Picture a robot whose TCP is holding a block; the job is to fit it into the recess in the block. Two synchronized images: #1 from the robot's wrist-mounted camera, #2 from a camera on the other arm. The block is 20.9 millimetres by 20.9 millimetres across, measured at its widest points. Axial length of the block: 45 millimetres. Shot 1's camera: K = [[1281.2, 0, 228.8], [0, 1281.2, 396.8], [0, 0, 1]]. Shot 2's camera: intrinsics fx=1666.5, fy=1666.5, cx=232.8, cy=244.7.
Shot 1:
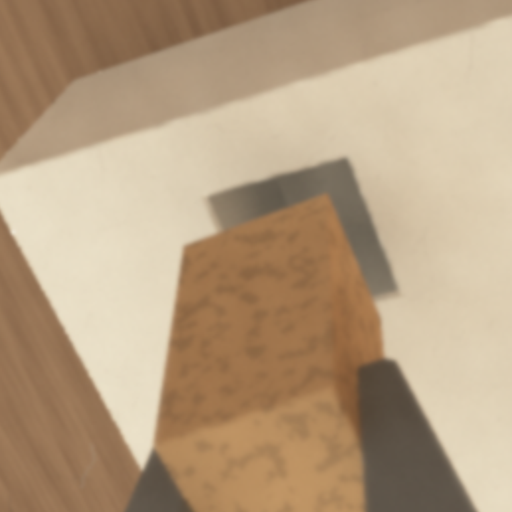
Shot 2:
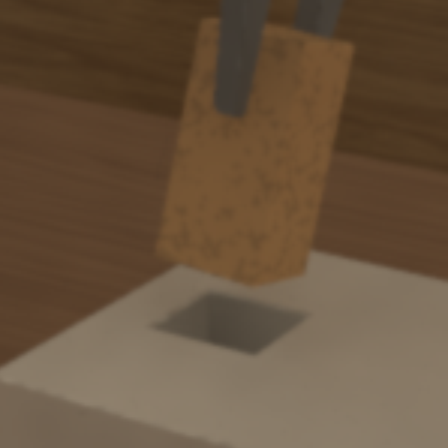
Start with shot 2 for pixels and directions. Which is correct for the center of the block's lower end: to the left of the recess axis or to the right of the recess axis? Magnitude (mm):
left, 0.4 mm
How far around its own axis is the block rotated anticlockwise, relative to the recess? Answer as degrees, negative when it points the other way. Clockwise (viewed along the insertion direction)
0.0
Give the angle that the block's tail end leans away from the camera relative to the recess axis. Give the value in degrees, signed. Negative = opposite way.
8.9
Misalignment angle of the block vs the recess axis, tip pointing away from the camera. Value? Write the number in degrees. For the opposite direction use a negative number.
-8.9
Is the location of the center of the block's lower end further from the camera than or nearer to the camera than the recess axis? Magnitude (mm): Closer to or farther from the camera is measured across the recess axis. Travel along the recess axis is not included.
further, 0.2 mm
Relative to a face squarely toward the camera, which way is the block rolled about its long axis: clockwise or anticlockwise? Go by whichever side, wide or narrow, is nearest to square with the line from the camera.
clockwise
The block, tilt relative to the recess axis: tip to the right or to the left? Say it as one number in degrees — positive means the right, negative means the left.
-9.5
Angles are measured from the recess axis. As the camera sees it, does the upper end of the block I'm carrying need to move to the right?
No
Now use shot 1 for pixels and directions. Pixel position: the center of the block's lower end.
(283, 281)
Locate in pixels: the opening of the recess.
(302, 245)
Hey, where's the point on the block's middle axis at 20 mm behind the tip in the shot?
(281, 362)
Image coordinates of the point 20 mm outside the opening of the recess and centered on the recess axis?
(268, 319)
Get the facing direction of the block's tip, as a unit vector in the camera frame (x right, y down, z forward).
[0.05, -0.59, 0.81]
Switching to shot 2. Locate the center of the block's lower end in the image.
(230, 266)
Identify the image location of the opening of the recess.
(230, 320)
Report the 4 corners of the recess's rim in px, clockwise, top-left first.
(150, 326), (209, 289), (309, 314), (253, 353)
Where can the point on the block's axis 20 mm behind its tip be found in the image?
(252, 162)
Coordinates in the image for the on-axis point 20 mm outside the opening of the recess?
(234, 220)
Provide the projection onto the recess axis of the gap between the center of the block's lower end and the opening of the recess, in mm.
10.8 mm
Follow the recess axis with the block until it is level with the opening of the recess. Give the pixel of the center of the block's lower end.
(228, 319)
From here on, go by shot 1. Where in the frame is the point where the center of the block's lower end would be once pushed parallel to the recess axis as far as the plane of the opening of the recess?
(301, 243)
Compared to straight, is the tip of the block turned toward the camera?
No
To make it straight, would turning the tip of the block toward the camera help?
Yes
